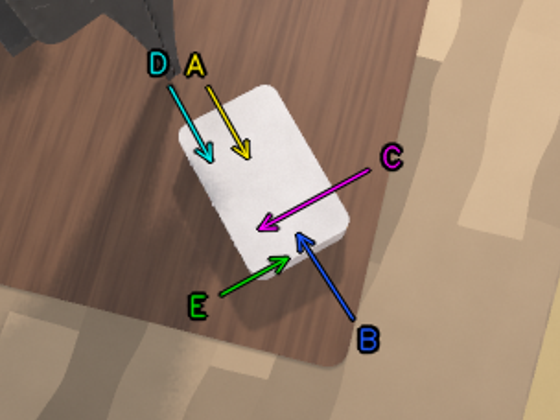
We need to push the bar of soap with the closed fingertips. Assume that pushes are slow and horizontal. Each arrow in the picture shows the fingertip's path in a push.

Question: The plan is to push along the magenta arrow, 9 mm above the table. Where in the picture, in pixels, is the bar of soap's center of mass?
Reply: [263, 183]

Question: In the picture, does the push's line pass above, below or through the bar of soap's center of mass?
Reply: Below it

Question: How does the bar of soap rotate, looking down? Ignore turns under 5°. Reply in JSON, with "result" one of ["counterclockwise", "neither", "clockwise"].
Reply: {"result": "clockwise"}
